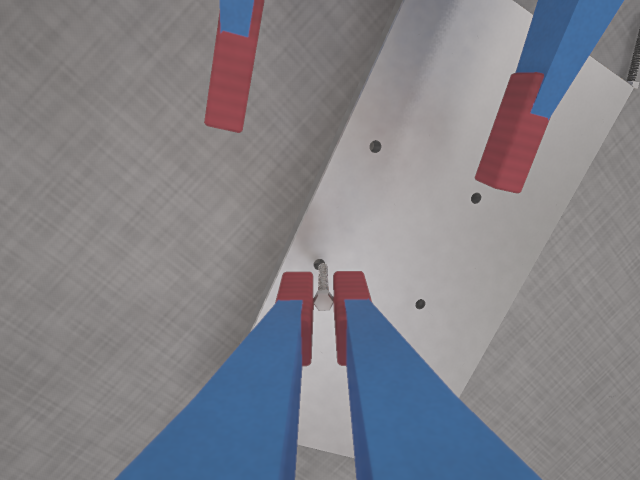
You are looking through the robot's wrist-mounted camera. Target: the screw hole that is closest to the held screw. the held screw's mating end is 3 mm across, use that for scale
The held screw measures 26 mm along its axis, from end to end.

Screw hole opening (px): [319, 264]
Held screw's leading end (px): [323, 267]
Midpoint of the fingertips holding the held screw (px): [323, 290]
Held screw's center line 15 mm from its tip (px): [323, 285]
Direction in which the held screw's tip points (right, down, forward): [0.00, -0.27, 0.96]
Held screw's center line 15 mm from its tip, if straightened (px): [335, 284]
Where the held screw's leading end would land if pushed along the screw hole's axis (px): [322, 265]
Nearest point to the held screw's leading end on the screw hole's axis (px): [320, 265]
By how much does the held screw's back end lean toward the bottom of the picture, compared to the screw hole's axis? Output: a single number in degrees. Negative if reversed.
0
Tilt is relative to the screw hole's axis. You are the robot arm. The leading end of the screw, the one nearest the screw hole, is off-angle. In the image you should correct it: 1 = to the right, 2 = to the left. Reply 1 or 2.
2
